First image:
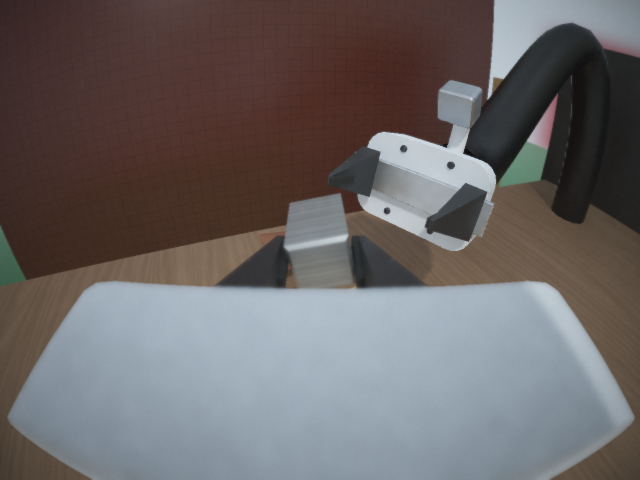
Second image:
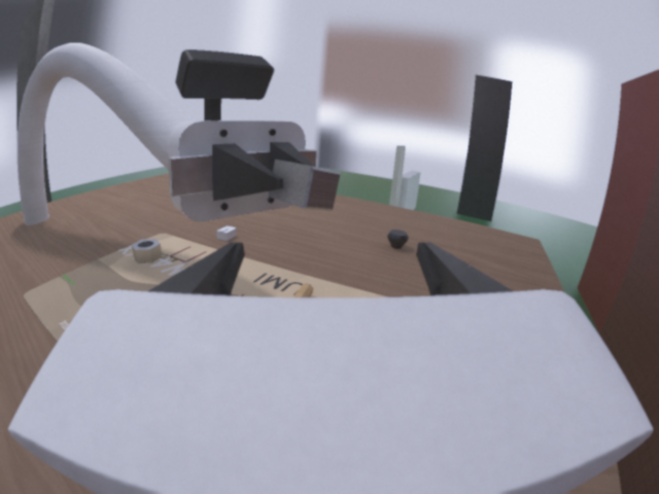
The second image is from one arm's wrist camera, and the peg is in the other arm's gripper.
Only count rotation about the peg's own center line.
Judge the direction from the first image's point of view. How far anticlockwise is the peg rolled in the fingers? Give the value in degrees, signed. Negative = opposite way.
+11.5

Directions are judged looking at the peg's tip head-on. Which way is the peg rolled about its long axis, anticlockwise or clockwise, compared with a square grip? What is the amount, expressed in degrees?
Clockwise, 11.5°

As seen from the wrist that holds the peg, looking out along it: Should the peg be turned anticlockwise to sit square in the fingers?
No

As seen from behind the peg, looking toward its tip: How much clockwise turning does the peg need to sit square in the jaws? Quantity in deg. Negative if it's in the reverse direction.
+11.5
